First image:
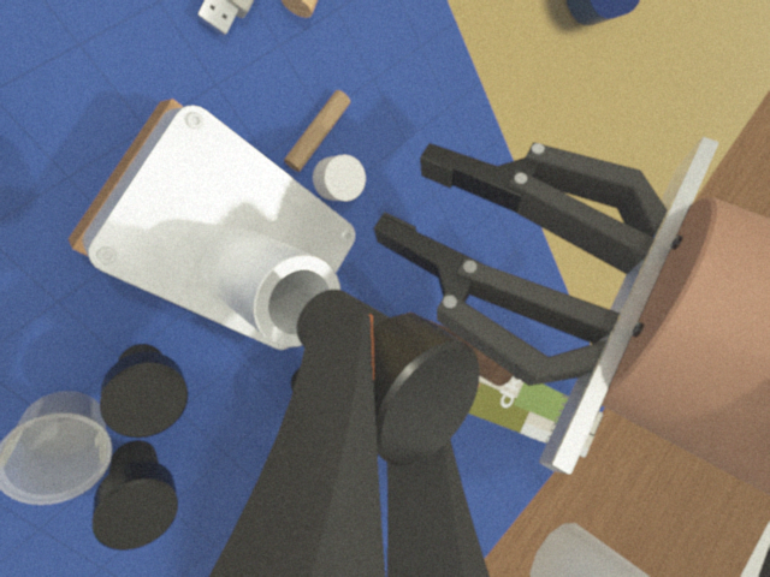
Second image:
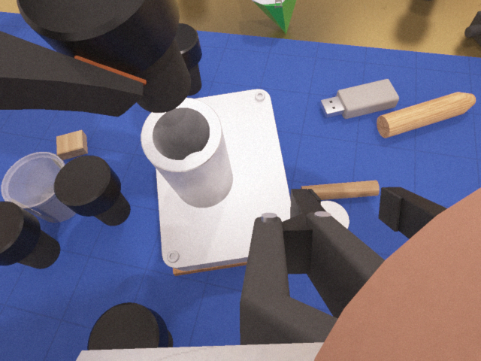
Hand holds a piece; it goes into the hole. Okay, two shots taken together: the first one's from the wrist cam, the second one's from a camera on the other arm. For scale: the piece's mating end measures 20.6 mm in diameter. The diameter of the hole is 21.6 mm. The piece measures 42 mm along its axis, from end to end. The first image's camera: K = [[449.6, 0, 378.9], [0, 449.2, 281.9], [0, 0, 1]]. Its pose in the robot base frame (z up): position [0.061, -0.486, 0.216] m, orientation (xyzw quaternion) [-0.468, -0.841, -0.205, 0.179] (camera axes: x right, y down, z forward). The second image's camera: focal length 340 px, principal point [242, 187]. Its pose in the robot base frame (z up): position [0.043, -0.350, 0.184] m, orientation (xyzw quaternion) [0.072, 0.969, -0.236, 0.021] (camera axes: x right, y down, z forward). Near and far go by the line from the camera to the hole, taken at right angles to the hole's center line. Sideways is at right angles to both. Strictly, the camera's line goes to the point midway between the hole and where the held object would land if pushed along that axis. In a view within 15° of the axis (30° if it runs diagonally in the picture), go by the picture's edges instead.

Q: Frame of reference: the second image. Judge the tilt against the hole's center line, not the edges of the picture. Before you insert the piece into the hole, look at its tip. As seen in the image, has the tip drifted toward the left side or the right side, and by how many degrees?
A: The right side, 6.0 degrees

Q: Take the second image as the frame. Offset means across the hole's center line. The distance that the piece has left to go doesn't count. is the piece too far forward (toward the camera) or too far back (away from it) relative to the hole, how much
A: too far back, 5 mm

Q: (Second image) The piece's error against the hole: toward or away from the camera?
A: Away

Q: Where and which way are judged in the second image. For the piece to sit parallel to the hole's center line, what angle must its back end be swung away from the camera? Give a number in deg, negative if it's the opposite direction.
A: 2.3
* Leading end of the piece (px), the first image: [327, 320]
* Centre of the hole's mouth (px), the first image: [300, 302]
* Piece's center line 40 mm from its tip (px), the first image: [427, 401]
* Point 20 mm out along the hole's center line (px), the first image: [333, 322]
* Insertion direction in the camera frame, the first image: [-0.60, -0.25, 0.76]
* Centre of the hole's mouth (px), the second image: [181, 133]
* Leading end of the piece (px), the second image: [161, 85]
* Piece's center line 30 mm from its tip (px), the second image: [113, 16]
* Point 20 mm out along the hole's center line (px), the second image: [166, 103]
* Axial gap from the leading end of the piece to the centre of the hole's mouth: 23 mm
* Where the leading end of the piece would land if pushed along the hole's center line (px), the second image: [179, 122]
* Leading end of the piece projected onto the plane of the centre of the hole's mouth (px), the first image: [288, 297]
